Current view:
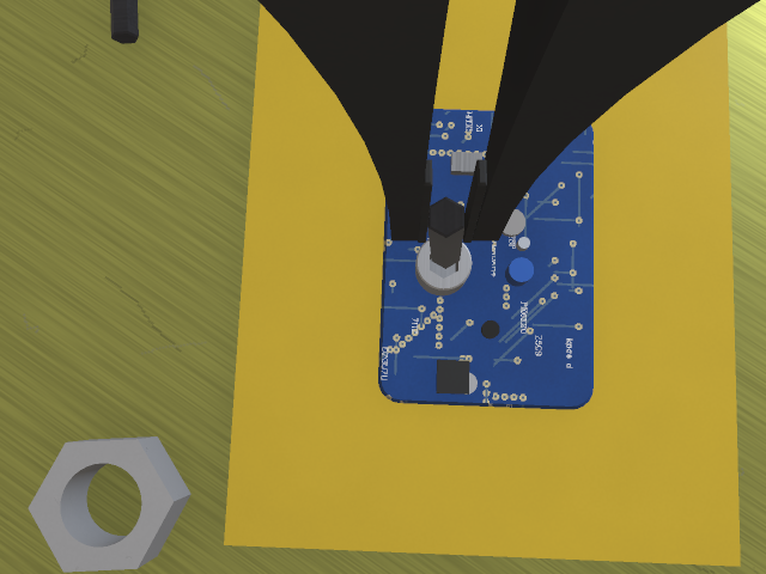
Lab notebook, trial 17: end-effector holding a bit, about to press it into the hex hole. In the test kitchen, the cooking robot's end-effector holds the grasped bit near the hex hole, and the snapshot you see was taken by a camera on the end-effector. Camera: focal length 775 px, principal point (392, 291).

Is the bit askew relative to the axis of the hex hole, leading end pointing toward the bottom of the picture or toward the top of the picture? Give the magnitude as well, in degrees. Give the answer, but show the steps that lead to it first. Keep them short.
Leading end at (445, 253)
30 mm back along its center line: (445, 232)
If it were straight, that would be at (454, 226)
The difference has a component of 6.0 px toward the bottom of the picture
At about 4.56 px/mm, that's 6.0 / 4.56 = 1.3 mm
Its tail end leans asin(1.3 / 30) = 2° that way, so its leading end points toward the top of the picture
So: Up, 2°
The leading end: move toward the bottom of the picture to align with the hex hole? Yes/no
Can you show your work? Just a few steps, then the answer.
Leading end at (445, 253), hex hole at (444, 262)
Gap along the axis ≈ 6.0 mm
Pushed straight in, it lands at (444, 257)
Its miss has a component of 4.6 px toward the top of the picture
Scale that way ≈ 3.78 px/mm
Offset = 4.6 / 3.78 = 1.2 mm
So: Yes
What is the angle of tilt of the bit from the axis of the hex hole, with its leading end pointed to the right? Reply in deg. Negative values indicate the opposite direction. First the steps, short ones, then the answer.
Leading end at (445, 253)
30 mm back along its center line: (445, 232)
If it were straight, that would be at (454, 226)
The difference has a component of 8.5 px to the left
At about 4.67 px/mm, that's 8.5 / 4.67 = 1.8 mm
Its tail end leans asin(1.8 / 30) = 3° that way, so its leading end points to the right
So: +3
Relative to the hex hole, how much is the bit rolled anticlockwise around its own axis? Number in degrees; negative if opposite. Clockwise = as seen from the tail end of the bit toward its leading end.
+2
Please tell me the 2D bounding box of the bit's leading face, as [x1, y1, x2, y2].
[433, 240, 457, 266]
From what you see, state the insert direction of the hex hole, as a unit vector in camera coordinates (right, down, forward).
[0.01, 0.14, 0.99]
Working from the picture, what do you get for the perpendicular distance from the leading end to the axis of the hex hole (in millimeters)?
1.2 mm
